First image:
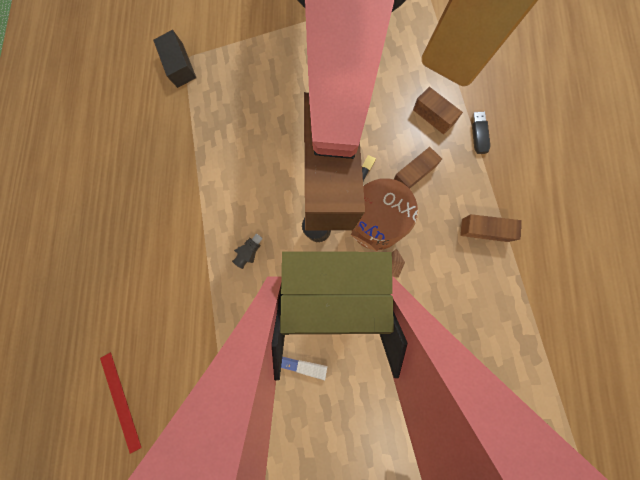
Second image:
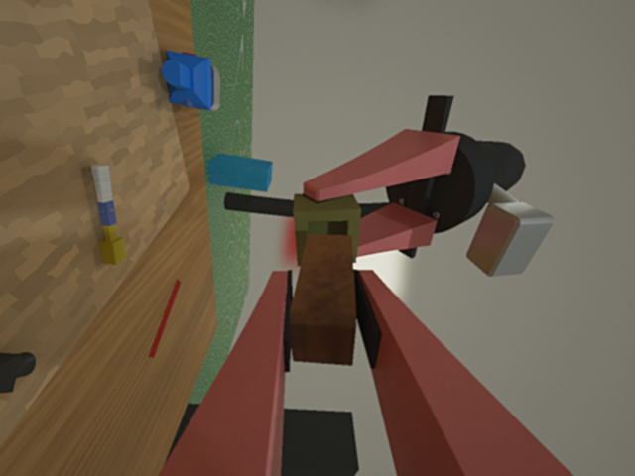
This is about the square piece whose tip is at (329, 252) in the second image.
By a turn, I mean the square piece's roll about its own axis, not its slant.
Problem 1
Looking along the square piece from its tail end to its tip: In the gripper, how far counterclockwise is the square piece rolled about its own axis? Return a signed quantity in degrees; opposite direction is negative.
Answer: 3
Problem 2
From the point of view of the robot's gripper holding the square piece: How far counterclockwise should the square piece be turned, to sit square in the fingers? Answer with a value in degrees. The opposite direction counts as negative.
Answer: -3
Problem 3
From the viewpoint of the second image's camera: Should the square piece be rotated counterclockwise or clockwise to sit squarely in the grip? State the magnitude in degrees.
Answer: 3 degrees clockwise
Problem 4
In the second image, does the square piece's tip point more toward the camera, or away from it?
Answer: Away
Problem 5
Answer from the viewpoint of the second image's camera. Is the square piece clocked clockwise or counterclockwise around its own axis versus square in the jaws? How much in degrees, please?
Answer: 3 degrees counterclockwise
